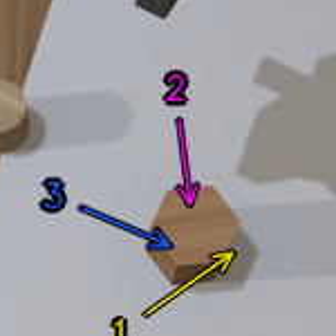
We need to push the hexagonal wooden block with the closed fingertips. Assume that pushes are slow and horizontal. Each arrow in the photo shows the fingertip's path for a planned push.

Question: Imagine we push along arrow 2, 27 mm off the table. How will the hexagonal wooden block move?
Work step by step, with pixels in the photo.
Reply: The push goes from (179, 120) to (190, 203).
In the photo, it goes mostly down.
The center of mass is at (191, 236). Projected to the push's height, it's at (193, 230).
The push's line passes through the center of mass.
Pushing down, through the center of mass, slides it with almost no turn.
Answer: It slides along with almost no turn.
